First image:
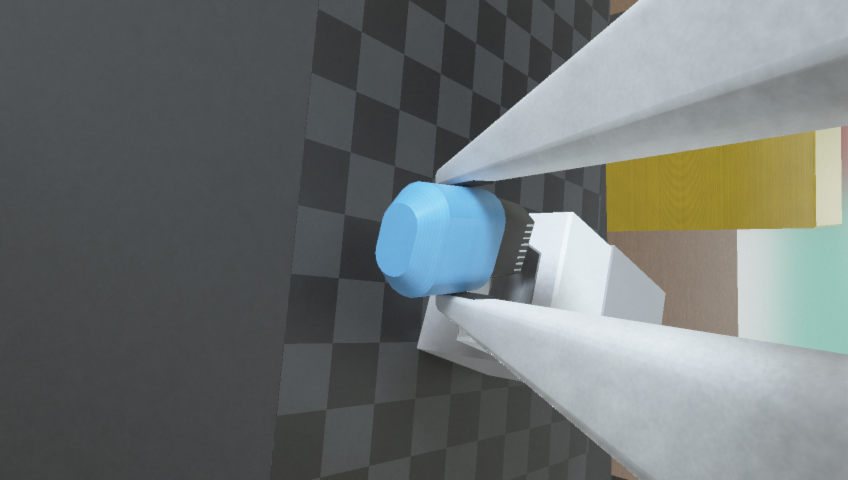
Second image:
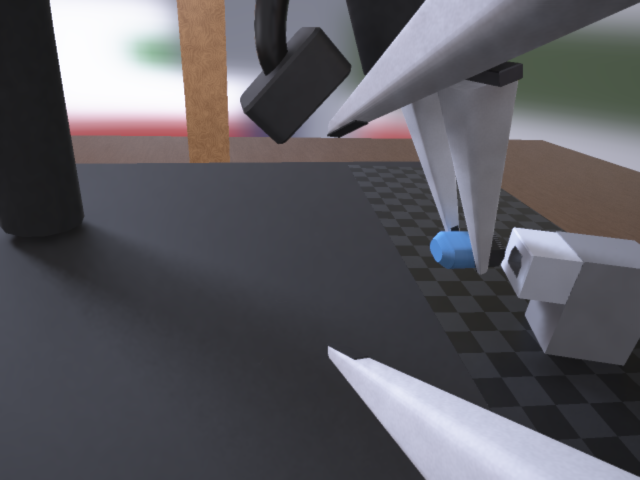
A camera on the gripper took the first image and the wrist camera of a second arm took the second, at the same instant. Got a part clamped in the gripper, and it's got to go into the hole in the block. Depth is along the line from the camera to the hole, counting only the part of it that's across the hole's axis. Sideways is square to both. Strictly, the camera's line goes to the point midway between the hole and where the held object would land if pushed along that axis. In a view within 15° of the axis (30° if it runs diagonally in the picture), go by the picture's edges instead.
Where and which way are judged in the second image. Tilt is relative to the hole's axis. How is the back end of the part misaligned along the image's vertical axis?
Tilted down

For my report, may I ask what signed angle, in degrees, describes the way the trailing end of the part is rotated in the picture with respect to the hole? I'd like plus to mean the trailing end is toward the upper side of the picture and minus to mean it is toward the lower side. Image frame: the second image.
-8°

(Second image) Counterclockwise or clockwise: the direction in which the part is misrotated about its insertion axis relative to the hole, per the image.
clockwise

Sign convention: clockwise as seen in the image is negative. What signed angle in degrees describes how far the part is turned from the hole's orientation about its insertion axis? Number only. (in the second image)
-18

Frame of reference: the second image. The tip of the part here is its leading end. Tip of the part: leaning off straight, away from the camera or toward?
Away

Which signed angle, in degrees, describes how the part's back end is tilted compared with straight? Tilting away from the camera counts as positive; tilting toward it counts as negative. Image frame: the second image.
-20°

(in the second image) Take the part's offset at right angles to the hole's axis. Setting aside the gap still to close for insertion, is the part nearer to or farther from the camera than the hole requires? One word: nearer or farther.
farther

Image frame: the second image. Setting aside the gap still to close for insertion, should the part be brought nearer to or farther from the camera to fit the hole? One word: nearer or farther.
nearer

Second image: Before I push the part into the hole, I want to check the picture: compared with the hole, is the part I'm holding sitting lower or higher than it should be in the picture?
higher

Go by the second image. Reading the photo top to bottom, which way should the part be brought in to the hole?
Toward the bottom
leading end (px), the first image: x=507, y=240
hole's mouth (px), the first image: x=513, y=277
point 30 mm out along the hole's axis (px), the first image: x=452, y=238
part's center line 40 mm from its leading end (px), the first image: x=409, y=240
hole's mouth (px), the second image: x=515, y=260
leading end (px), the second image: x=495, y=248
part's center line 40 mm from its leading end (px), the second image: x=442, y=250
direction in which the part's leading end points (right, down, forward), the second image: [0.97, -0.02, 0.25]
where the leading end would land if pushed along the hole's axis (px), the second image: x=513, y=250
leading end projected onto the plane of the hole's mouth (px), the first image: x=528, y=254

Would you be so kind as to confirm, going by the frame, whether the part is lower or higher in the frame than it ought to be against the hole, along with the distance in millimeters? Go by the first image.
Higher, 7.8 mm

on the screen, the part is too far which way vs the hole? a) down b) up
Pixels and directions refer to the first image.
b
